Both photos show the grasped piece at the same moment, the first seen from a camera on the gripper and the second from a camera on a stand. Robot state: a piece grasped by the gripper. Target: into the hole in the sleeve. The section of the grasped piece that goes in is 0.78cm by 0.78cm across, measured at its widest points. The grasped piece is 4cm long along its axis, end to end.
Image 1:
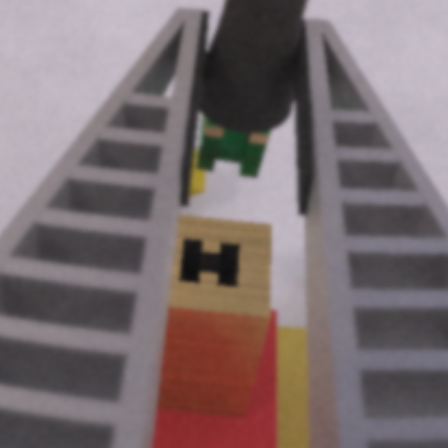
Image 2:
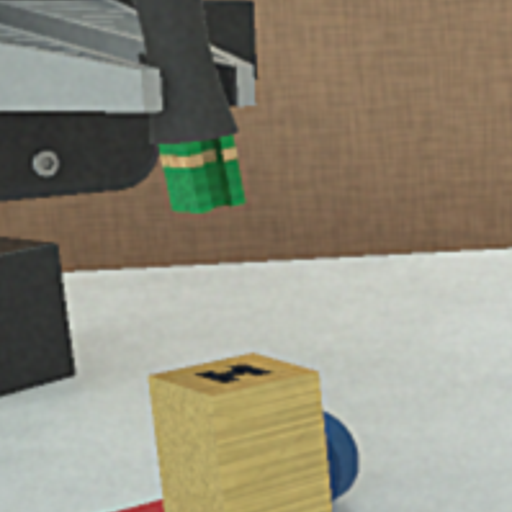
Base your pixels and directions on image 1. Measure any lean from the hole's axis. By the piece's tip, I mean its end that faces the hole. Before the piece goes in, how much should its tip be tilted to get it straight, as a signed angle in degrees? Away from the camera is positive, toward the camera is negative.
-3.0°
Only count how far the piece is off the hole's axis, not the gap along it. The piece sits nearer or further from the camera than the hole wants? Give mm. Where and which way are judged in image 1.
Nearer, 2 mm.
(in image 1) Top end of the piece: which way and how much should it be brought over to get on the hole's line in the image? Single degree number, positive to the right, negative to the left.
-3.9°
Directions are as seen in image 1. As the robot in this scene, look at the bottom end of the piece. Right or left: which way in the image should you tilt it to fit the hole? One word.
right
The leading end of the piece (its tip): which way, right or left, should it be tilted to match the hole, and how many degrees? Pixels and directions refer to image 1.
Right, 3.9°
